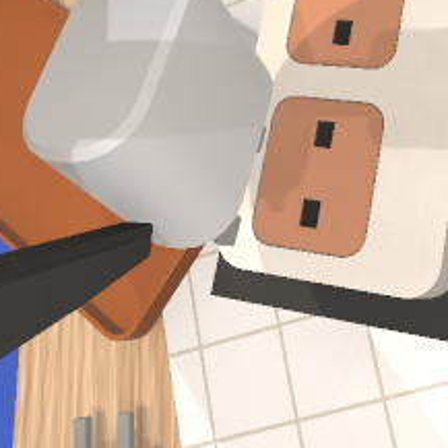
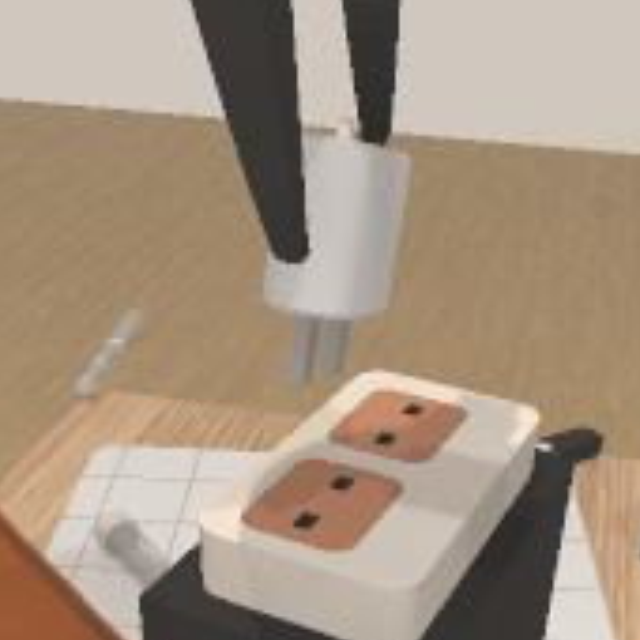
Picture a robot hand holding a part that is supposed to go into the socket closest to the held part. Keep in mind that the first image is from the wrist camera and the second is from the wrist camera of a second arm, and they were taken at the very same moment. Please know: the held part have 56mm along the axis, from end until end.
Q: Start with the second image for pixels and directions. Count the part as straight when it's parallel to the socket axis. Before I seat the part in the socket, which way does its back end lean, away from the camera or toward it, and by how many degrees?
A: Away from the camera, by 15 degrees.
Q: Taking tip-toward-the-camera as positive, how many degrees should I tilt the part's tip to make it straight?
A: -15 degrees
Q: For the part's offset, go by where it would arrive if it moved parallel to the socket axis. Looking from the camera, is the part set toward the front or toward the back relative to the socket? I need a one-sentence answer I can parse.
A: It is set toward the front.
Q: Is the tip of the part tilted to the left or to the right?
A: The tip is tilted to the left.
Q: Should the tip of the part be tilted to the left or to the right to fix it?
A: The tip should be tilted to the right.
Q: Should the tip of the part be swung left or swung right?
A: It should be swung right.
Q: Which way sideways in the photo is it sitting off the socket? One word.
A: left
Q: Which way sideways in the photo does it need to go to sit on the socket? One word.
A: right
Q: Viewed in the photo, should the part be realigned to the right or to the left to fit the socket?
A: Right
